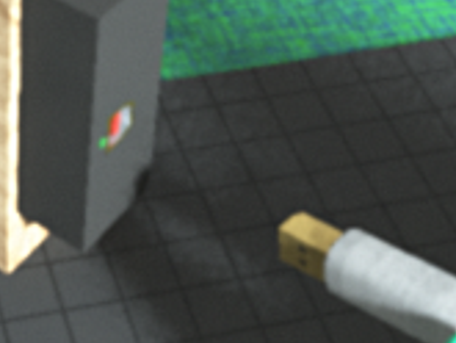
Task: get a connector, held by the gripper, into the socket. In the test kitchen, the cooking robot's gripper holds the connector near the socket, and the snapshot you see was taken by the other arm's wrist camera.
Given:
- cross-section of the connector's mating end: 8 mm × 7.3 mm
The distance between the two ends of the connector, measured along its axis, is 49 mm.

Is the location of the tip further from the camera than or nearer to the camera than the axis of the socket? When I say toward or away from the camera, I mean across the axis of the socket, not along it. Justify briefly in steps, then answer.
Tip at [290, 233], socket at [119, 124]
Gap along the axis ≈ 41.3 mm
Pushed straight in, it lands at [118, 139]
Its miss has a component of 5.8 px further from the camera
Scale that way ≈ 1.79 px/mm
Offset = 5.8 / 1.79 = 3.2 mm
Answer: further
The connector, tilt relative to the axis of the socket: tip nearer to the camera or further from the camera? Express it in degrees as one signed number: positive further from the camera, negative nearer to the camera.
15
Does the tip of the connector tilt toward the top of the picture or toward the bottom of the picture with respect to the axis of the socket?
down
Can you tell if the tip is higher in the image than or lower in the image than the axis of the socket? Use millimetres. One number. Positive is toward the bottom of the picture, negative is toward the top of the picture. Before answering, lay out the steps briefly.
Tip at [290, 233], socket at [119, 124]
Gap along the axis ≈ 41.3 mm
Pushed straight in, it lands at [118, 139]
Its miss has a component of 13.5 px toward the bottom of the picture
Scale that way ≈ 4.79 px/mm
Offset = 13.5 / 4.79 = 2.8 mm
Answer: 2.8
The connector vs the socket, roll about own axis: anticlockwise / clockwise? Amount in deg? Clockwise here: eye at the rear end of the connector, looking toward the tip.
Unclear from this view: somewhere between 12 degrees clockwise and 20 degrees anticlockwise. I'd look again from closer, or from another side.
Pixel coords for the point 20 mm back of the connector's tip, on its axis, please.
[376, 277]
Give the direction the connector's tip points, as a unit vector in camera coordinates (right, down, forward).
[-0.67, -0.30, 0.67]
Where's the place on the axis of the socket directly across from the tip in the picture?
[293, 218]
